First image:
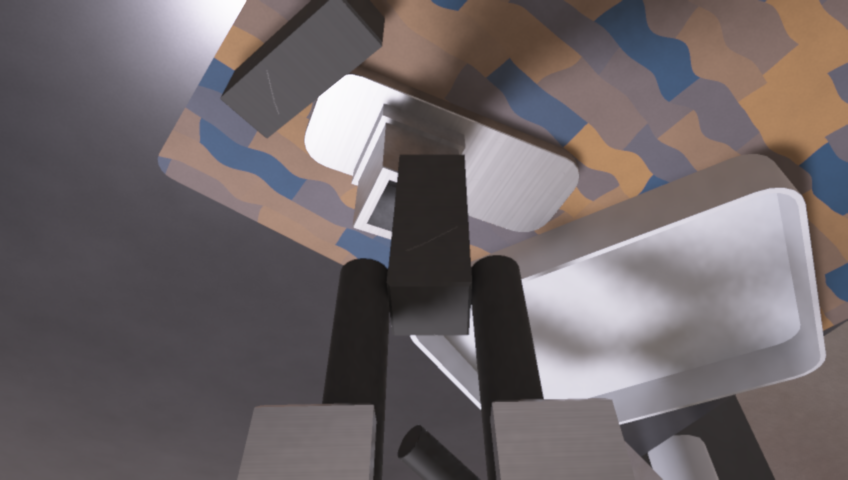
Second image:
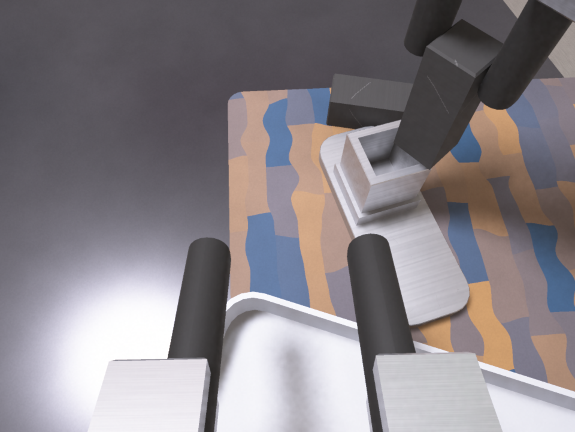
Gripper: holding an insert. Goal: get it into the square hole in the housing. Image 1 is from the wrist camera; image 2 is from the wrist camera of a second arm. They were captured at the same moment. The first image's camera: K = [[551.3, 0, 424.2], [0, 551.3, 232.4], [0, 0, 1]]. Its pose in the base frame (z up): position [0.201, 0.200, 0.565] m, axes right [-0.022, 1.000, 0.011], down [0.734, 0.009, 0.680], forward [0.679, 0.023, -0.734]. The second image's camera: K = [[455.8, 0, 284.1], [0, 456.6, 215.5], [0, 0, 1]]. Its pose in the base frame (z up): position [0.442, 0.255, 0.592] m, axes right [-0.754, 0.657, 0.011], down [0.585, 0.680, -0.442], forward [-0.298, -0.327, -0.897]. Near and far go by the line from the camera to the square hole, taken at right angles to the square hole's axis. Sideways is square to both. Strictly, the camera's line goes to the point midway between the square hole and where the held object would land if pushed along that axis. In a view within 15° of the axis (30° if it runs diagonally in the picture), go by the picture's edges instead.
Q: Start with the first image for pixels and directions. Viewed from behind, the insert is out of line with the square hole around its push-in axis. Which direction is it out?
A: Counterclockwise
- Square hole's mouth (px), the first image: [406, 212]
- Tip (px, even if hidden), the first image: [432, 179]
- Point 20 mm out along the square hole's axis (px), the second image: [398, 123]
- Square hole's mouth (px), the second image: [388, 150]
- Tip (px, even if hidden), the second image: [424, 144]
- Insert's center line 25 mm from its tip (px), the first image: [431, 229]
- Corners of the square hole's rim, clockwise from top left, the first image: [389, 179], [447, 199], [421, 241], [366, 223]
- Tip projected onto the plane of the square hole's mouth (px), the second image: [424, 145]
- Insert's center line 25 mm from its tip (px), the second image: [441, 107]
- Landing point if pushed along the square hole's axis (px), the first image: [432, 178]
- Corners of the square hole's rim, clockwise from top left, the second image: [357, 137], [400, 126], [420, 163], [376, 176]

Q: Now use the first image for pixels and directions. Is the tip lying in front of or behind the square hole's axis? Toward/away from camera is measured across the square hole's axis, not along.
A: In front

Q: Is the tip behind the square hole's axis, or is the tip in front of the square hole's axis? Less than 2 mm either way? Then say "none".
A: In front

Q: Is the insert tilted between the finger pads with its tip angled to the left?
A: No
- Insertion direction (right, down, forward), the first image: [-0.01, -0.68, 0.73]

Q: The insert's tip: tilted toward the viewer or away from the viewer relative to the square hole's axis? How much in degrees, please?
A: 1 deg away
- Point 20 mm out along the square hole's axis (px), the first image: [405, 252]

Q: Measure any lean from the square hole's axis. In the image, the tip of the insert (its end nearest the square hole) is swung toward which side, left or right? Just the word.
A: right

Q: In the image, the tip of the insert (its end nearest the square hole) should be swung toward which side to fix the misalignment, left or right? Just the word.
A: left
